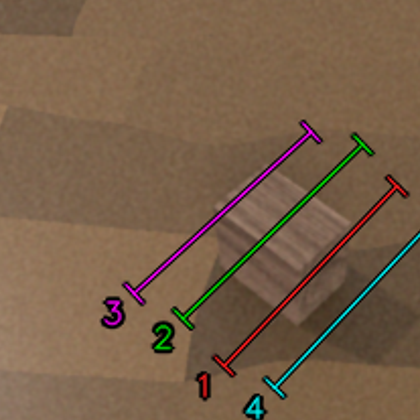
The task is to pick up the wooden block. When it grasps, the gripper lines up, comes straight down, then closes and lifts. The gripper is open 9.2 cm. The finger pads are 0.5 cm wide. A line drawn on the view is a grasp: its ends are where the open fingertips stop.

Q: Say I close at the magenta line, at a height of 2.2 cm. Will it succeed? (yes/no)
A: no
